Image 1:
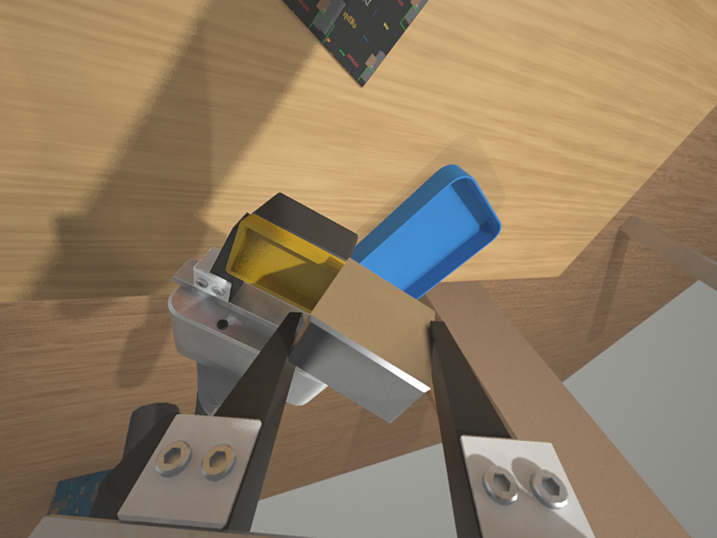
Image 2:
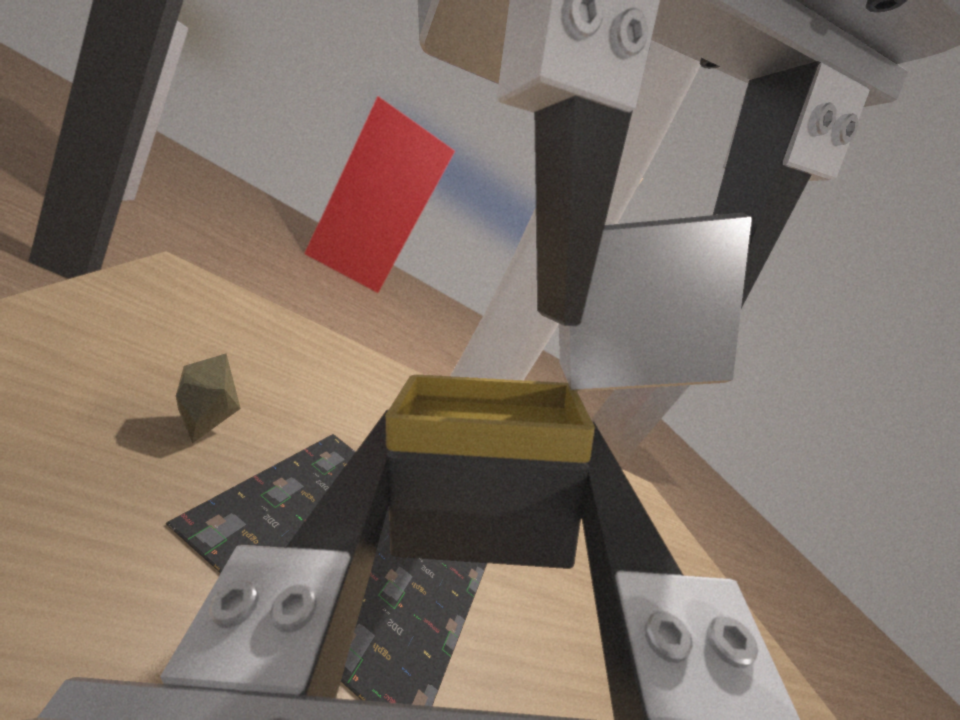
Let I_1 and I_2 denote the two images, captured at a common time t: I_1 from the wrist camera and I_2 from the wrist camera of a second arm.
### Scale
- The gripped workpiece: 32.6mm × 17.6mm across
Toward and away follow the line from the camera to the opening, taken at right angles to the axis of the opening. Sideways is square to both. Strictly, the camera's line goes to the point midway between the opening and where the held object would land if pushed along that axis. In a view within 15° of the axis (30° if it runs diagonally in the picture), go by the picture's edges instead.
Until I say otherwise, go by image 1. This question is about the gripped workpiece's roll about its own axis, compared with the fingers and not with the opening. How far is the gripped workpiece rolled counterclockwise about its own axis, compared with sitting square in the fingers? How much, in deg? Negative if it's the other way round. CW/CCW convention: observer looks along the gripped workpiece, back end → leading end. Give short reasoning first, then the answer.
Across its leading end, its midline runs from (340, 277) to (417, 325)
Square in the fingers, that would run from (336, 293) to (425, 309)
So it's rolled about 27° clockwise
Answer: -27
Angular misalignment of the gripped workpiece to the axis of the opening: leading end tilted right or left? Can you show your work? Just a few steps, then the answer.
Leading end at (379, 301)
30 mm back along its center line: (355, 365)
If it were straight, that would be at (368, 372)
The difference has a component of 15.1 px left
At about 3.93 px/mm, that's 15.1 / 3.93 = 3.8 mm
Its back end leans asin(3.8 / 30) = 7° that way, so its leading end points right
Answer: Right
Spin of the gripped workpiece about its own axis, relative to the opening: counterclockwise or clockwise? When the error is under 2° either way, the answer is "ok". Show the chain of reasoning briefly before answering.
Across its leading end, its midline runs from (340, 277) to (417, 325)
Matched to the opening, that would run from (340, 277) to (417, 324)
So it's rolled about 1° clockwise
Answer: ok
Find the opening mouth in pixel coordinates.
(283, 272)
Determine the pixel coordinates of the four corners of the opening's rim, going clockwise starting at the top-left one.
(244, 225), (339, 275), (317, 313), (230, 270)
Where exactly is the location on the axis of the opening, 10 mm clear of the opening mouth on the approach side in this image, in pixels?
(272, 288)
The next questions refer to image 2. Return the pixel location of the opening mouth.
(490, 398)
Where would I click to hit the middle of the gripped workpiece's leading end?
(636, 374)
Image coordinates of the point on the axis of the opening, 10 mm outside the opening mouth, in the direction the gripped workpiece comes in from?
(492, 352)
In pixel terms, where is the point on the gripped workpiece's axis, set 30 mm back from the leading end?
(641, 238)
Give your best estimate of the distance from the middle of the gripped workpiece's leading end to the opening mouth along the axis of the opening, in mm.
3.4 mm
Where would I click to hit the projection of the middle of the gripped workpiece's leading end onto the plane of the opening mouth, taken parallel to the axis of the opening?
(634, 388)
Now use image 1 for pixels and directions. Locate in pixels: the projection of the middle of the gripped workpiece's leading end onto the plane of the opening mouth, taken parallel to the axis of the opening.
(379, 295)
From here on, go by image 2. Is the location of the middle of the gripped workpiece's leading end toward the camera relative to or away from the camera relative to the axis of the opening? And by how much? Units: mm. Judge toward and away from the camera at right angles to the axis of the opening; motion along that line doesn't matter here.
Away, 16.8 mm
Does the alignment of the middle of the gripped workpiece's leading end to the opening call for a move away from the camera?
No
